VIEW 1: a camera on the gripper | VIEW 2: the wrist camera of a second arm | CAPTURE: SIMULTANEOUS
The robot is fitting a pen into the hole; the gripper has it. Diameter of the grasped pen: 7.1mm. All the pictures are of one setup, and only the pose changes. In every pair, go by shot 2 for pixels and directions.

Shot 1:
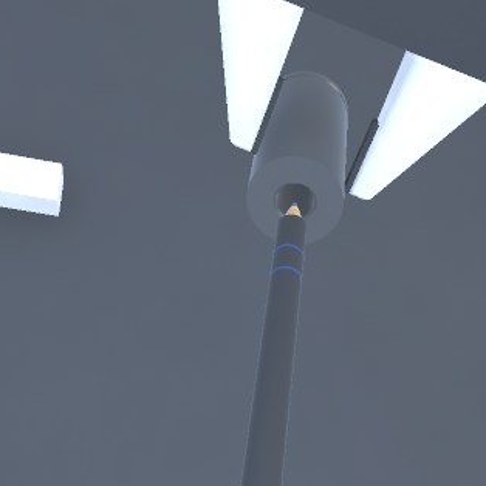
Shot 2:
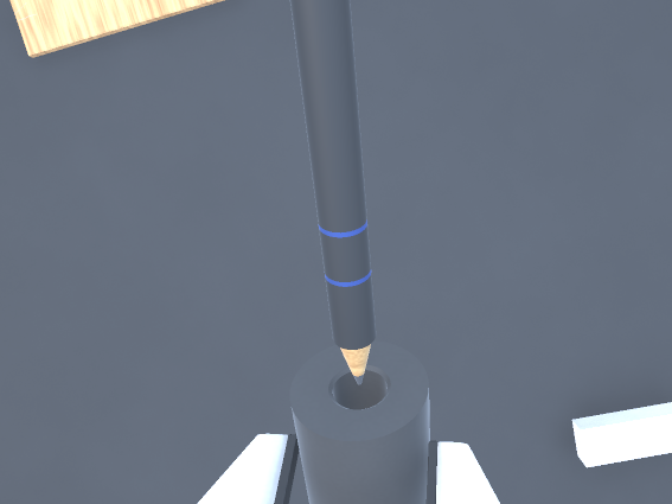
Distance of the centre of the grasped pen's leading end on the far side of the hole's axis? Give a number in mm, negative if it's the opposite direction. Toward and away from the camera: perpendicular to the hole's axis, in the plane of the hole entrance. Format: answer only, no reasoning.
0.0
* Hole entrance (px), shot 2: [359, 386]
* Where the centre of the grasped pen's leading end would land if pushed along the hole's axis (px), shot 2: [359, 386]

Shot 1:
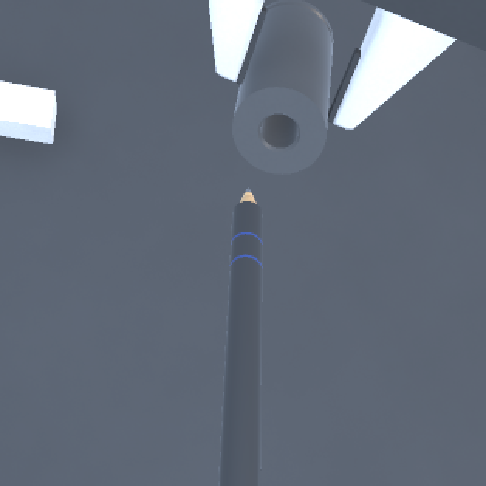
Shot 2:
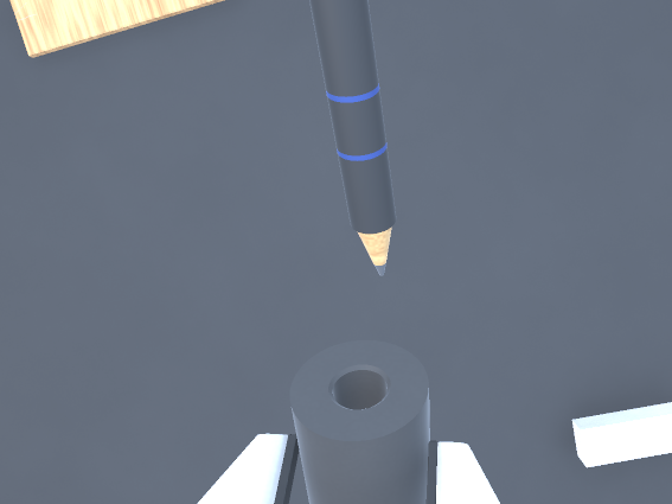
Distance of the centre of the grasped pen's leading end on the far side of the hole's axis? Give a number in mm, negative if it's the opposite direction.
4.8
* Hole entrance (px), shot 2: [359, 386]
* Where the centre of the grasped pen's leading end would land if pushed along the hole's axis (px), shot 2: [387, 364]

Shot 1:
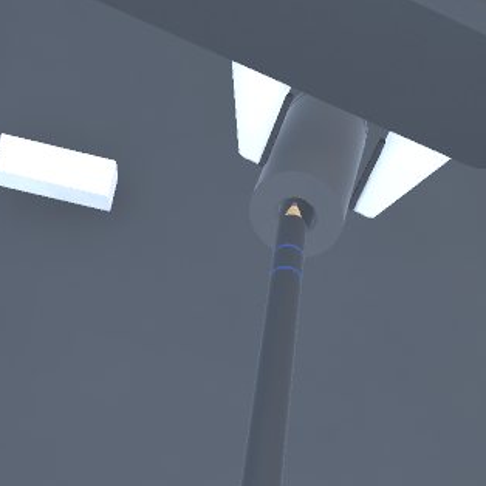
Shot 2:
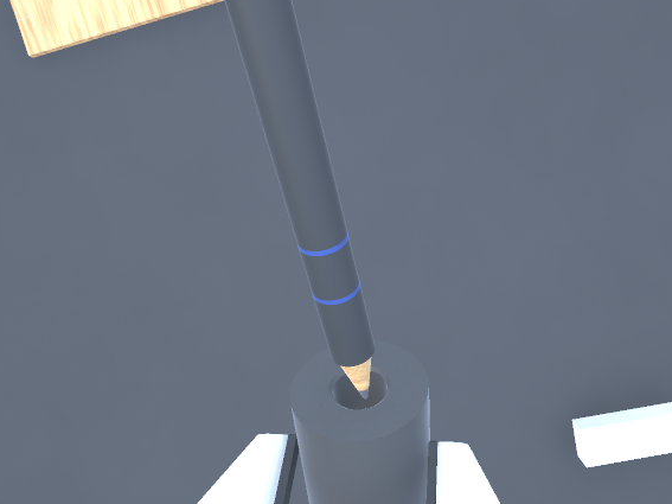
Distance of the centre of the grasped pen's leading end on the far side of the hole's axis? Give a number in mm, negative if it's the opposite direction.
-4.2
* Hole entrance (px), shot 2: [359, 386]
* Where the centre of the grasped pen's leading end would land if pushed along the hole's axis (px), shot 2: [366, 403]

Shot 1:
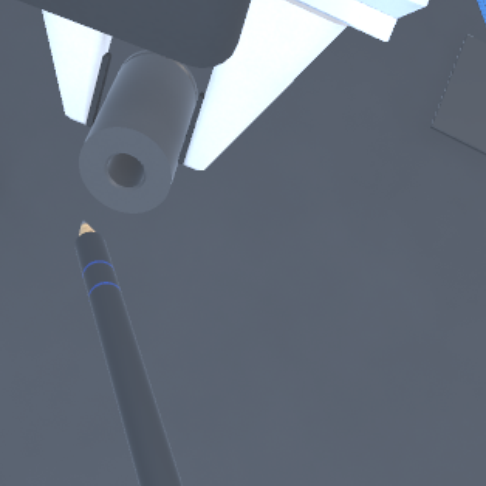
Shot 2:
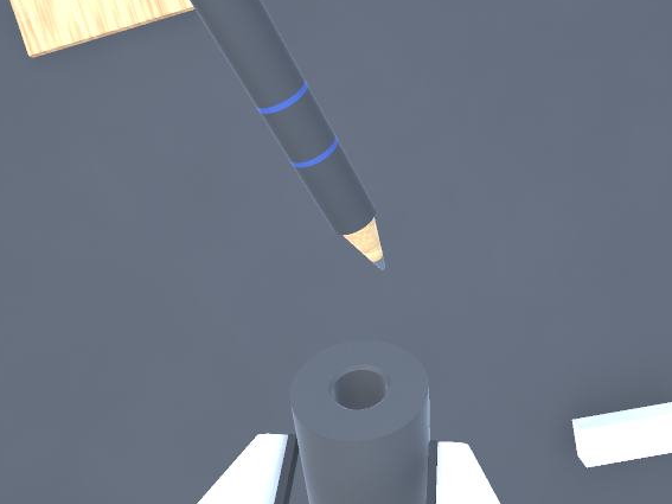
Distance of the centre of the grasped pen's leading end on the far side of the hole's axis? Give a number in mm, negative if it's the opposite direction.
2.2
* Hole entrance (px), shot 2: [359, 386]
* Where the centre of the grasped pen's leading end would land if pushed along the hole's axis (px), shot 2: [390, 374]

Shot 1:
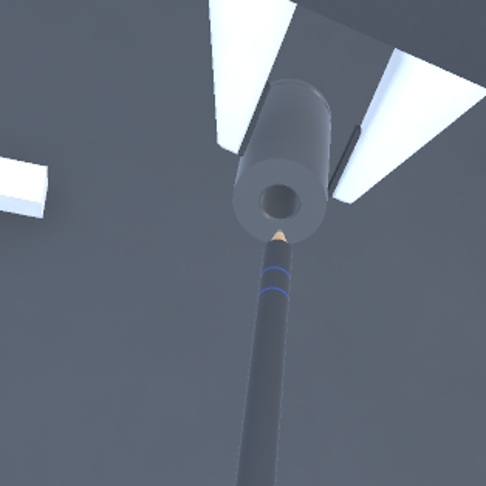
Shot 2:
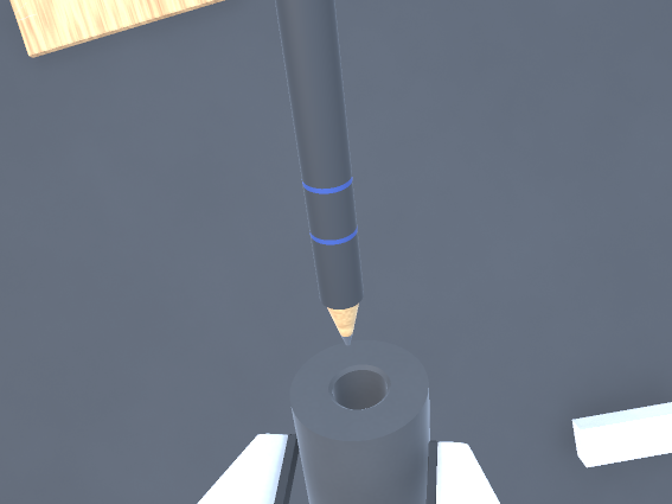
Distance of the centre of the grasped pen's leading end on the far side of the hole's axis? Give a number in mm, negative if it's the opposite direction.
3.3
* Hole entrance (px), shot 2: [359, 386]
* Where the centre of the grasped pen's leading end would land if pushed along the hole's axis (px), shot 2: [351, 373]
